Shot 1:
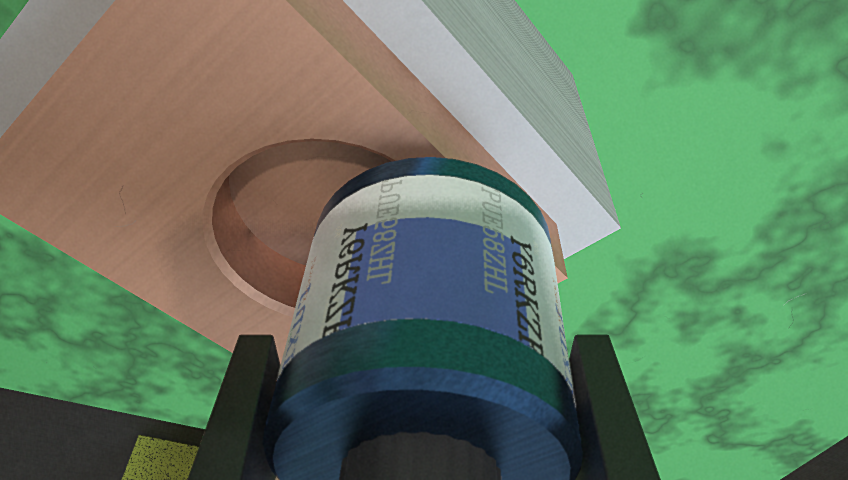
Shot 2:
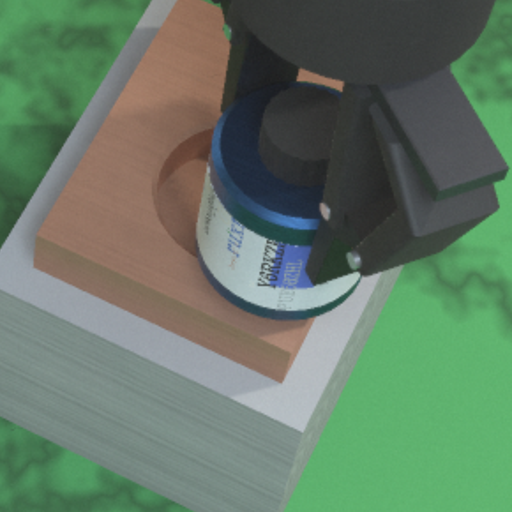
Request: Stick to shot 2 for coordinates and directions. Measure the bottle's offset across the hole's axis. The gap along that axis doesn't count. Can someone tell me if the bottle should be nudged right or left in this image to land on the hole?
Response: It should be nudged left.
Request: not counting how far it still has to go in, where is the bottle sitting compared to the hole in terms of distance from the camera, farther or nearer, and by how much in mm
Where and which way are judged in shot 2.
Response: nearer, 17 mm
